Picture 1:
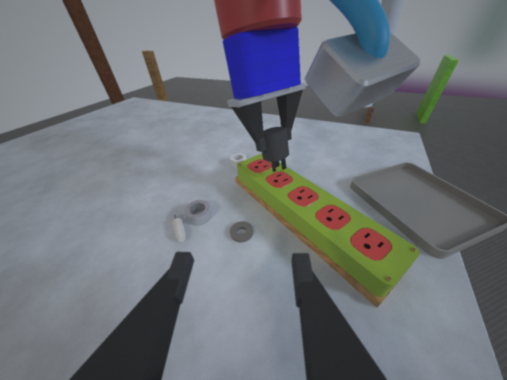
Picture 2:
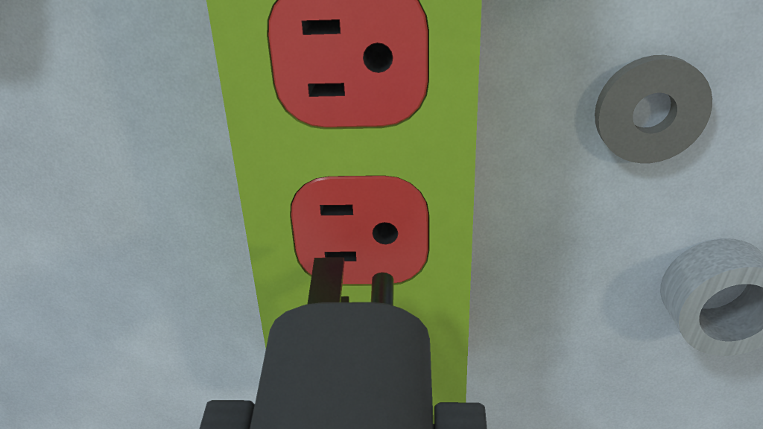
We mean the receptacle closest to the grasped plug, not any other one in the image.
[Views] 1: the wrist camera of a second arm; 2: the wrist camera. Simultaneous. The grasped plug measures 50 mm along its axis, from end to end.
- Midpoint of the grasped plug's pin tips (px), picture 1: [277, 169]
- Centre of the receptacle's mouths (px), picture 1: [279, 179]
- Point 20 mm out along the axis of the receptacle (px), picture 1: [280, 166]
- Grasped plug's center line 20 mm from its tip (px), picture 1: [275, 154]
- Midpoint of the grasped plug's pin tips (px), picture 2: [356, 278]
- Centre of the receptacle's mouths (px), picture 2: [360, 233]
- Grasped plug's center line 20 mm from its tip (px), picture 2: [350, 355]
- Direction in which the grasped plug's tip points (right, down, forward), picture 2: [0.03, -0.67, 0.74]
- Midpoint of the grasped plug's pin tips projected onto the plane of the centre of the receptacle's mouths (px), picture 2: [361, 245]
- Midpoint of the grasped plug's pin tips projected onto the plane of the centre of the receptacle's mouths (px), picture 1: [277, 178]

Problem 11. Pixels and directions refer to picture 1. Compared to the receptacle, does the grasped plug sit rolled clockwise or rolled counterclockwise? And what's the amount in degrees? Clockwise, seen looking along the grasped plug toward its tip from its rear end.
0°

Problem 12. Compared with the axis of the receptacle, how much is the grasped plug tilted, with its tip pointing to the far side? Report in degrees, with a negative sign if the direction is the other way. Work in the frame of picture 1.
-9

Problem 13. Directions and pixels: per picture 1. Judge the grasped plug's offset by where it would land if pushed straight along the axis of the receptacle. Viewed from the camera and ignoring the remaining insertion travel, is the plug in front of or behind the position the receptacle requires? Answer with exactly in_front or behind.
behind

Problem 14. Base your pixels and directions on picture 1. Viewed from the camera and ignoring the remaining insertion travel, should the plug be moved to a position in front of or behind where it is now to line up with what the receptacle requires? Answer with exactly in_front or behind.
in_front

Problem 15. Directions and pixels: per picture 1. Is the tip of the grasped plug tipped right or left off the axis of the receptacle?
Right

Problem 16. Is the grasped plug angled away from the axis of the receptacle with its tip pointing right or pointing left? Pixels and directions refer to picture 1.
Right
